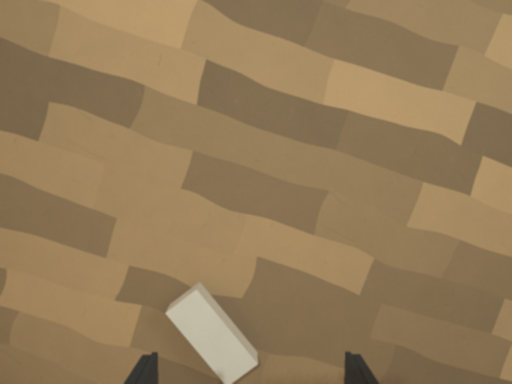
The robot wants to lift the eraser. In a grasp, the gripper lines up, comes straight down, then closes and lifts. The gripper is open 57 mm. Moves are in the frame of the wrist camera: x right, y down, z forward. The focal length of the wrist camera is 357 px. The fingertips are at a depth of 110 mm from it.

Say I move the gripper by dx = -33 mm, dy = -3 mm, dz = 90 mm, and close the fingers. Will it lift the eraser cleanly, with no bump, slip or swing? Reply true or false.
false
